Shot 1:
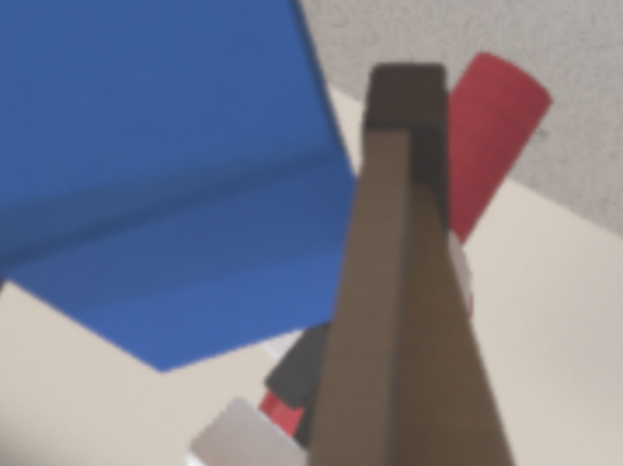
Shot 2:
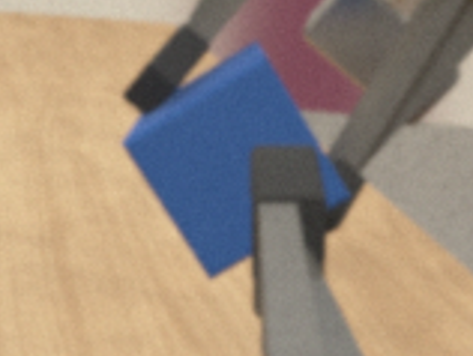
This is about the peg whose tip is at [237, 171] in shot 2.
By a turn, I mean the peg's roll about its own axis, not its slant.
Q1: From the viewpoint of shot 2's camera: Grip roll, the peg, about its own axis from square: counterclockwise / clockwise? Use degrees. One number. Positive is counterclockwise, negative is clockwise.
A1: -18
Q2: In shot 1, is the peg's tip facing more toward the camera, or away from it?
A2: away
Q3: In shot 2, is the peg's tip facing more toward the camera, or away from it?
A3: toward
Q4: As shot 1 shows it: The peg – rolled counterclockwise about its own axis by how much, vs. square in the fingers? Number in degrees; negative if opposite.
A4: 18
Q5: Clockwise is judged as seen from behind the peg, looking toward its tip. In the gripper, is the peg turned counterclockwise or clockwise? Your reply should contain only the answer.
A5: counterclockwise
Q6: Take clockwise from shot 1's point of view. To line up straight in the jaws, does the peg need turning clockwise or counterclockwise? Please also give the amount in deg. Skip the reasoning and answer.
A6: clockwise, 18°
